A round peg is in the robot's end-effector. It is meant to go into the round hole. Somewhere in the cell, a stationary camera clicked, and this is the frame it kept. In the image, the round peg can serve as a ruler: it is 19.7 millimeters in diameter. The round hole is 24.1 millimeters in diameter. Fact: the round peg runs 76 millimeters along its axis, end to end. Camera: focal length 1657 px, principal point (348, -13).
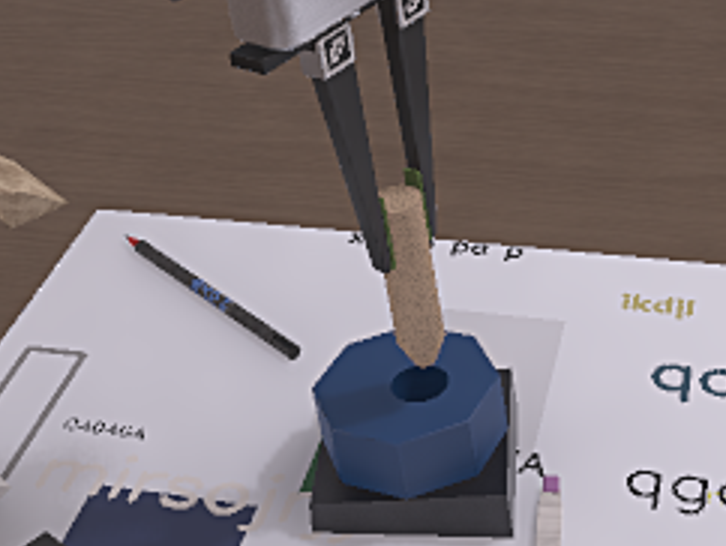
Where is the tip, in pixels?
(424, 360)

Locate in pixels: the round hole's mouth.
(419, 383)

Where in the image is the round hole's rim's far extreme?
(416, 365)

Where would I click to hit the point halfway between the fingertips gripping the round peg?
(406, 252)

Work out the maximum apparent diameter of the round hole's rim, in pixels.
59

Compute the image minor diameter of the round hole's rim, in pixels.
36

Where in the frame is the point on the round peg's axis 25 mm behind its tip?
(415, 308)

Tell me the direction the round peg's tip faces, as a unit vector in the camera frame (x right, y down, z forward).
[0.17, 0.90, 0.40]

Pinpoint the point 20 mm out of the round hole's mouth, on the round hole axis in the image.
(412, 343)

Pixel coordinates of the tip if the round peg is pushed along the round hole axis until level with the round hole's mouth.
(429, 387)

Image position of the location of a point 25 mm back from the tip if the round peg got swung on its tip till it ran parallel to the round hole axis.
(415, 308)

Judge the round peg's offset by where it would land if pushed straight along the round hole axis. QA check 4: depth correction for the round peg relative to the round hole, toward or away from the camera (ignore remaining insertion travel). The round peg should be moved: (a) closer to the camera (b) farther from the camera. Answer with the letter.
b

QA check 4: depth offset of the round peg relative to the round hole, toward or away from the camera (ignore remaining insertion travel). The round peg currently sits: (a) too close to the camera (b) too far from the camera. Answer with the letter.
a

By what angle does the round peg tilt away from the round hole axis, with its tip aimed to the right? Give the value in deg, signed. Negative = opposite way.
0

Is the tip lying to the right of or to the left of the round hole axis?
Right
